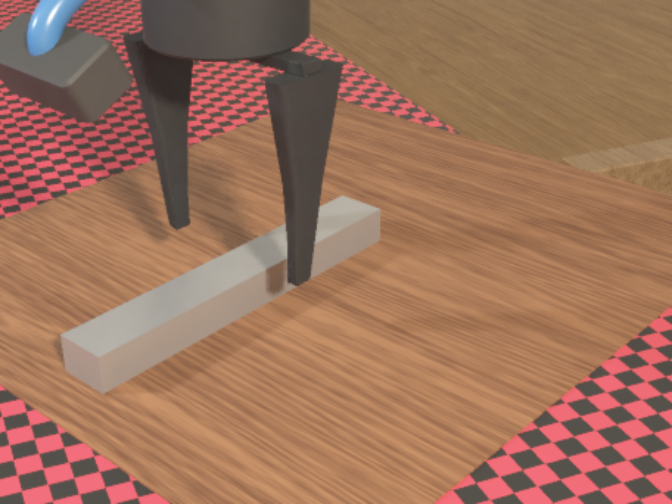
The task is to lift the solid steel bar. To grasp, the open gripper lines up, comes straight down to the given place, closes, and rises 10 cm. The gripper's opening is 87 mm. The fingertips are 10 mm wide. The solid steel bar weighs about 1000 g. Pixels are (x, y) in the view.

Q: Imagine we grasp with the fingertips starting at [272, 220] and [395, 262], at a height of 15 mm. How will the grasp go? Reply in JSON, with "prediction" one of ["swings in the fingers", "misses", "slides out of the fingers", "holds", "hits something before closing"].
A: {"prediction": "swings in the fingers"}
